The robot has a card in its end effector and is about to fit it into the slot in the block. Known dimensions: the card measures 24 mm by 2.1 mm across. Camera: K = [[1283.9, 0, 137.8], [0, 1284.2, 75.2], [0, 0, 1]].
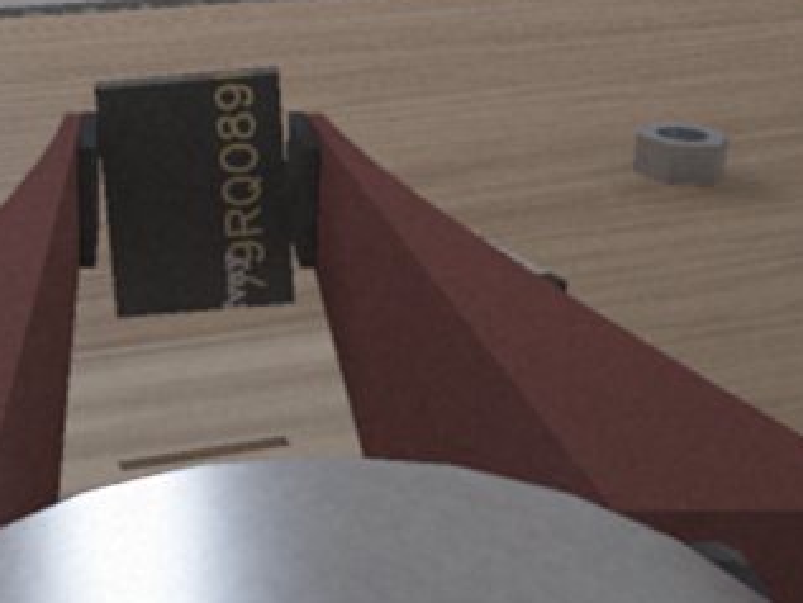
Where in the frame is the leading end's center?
(205, 308)

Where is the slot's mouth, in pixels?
(204, 453)

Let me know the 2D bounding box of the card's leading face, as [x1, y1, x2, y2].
[116, 298, 295, 319]

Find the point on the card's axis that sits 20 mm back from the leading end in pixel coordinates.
(193, 164)

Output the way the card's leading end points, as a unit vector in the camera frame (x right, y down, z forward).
[0.09, 0.98, 0.18]

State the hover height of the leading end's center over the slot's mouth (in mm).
21.6

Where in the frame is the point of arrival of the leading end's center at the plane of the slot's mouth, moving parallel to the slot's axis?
(203, 453)

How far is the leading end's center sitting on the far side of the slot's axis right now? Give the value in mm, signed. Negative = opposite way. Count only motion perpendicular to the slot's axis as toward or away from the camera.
0.0

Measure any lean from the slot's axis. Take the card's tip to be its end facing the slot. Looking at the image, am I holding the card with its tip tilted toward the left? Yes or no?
No

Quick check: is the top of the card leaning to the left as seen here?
Yes.

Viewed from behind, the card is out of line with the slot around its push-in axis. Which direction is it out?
Clockwise

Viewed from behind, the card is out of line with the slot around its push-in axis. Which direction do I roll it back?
Counterclockwise

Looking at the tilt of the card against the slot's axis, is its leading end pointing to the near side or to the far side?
near side

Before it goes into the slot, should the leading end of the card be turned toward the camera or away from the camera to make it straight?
away
